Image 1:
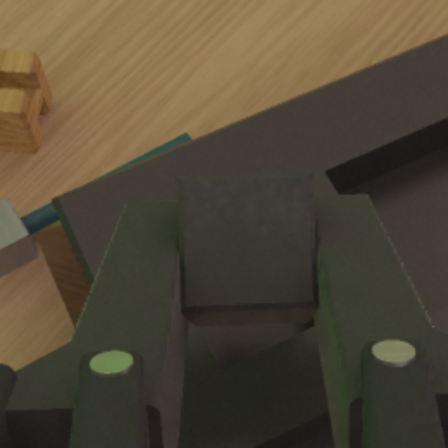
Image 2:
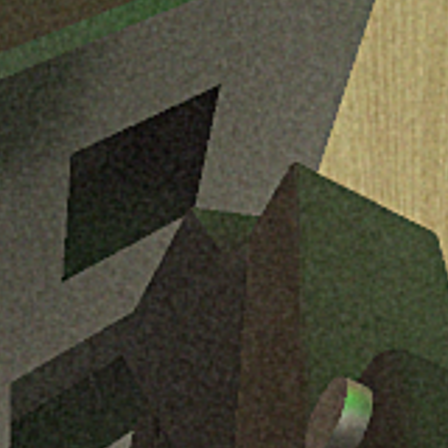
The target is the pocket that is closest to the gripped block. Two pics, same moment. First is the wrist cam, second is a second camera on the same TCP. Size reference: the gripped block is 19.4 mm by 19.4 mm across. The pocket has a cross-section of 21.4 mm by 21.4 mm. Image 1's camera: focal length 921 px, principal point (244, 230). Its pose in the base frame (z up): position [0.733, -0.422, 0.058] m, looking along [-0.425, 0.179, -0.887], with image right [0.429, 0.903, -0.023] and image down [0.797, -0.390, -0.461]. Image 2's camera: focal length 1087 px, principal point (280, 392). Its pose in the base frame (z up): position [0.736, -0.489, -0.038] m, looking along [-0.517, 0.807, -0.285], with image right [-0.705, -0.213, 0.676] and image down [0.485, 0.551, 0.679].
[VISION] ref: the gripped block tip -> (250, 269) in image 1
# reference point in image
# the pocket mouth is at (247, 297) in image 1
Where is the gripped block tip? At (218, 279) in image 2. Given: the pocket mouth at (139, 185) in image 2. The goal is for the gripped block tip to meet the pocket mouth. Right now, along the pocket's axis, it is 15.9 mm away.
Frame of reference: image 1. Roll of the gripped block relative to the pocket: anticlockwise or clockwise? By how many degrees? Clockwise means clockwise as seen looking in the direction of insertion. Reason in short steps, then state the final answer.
Across its tip, its midline runs from (199, 271) to (301, 267)
Matched to the pocket, that would run from (204, 291) to (295, 246)
So it's rolled about 24° clockwise
So: 24° clockwise

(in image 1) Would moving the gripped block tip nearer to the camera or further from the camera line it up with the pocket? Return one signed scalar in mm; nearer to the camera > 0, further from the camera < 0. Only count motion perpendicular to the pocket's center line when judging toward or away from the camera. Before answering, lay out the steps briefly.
Image 1: tip at (250, 269), pocket at (247, 297)
Image 2: tip at (218, 279), pocket at (139, 185)
Let g be the gap along the axis, d the offset away from image 1's camera, and s the offset to the right in image 1
s ≈ 0.6 mm
In image 1 it looks 4.9 mm out along the axis: 0.4 g + 0.92 d = 4.9
In image 2 it looks 13.4 mm out along the axis: 0.87 g + 0.42 d + 0.26 s = 13.4
Solving: g = 16.0 mm, d = -1.6 mm
So: -1.6

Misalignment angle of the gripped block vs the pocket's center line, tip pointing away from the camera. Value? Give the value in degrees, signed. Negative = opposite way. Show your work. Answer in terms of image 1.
Tip at (250, 269)
30 mm back along its center line: (247, 242)
If it were straight, that would be at (246, 181)
The difference has a component of 55.9 px nearer to the camera
At about 6.13 px/mm, that's 55.9 / 6.13 = 9.1 mm
Its tail end leans asin(9.1 / 30) = 18° that way, so its tip points further from the camera
So: 18
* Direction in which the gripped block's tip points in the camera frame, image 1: [0.02, 0.17, 0.99]
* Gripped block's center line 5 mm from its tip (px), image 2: (238, 308)
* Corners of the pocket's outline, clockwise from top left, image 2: (70, 154), (220, 83), (194, 210), (61, 282)
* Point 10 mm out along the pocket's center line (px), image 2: (194, 239)
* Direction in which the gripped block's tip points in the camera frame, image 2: [-0.48, -0.71, 0.52]
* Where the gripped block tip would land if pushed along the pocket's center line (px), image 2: (128, 191)
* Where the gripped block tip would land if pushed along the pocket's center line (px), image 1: (251, 304)

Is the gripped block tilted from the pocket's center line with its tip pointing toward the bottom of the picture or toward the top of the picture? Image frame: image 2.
Up

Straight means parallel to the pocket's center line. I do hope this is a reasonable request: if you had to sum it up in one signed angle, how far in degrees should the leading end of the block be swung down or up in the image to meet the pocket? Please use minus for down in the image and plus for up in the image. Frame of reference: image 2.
-9°
